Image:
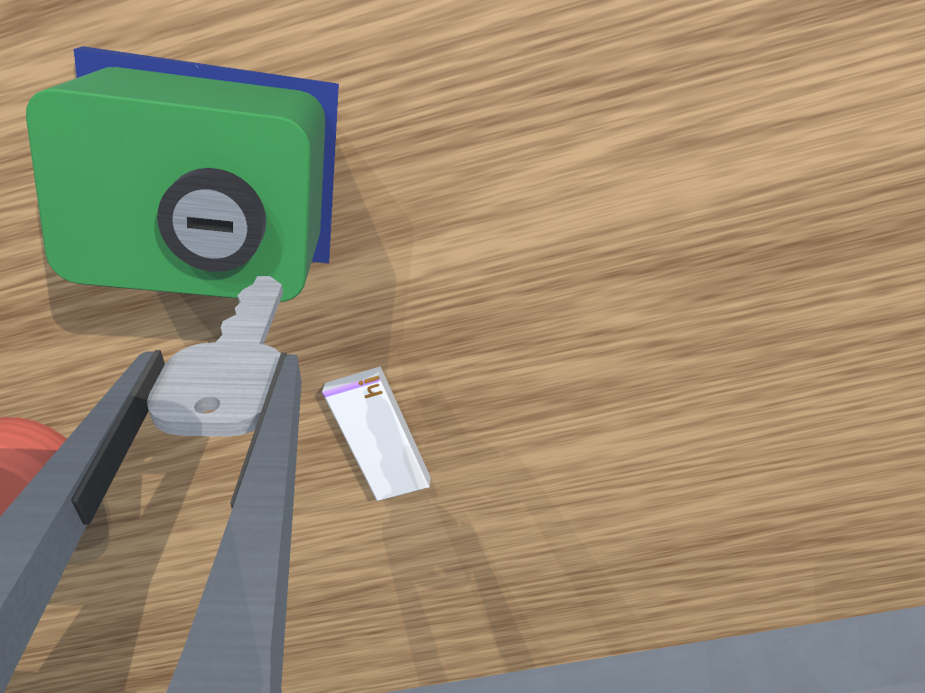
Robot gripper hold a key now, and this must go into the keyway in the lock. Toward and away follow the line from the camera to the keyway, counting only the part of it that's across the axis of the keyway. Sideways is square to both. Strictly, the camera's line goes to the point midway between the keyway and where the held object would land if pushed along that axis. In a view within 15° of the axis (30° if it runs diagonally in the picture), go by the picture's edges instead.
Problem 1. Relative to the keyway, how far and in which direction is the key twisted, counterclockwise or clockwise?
It's twisted 7° counterclockwise.
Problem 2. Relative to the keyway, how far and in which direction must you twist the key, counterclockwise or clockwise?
Twist it 7° clockwise.
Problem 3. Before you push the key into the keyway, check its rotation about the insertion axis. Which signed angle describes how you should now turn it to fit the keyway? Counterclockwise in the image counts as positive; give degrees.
-7°
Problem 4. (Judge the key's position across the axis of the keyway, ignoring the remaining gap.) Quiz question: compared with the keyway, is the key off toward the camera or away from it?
Away from it
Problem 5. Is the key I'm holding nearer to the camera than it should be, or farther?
It's farther than it should be.
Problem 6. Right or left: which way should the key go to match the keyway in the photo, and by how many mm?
Left, 14.4 mm
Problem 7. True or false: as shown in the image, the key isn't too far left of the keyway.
True
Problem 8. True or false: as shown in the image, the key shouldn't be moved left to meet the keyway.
False
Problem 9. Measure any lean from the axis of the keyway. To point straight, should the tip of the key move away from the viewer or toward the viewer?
away
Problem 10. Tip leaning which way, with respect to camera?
Toward the camera.
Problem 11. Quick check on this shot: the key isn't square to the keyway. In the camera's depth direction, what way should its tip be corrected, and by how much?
Away from the camera, 11°
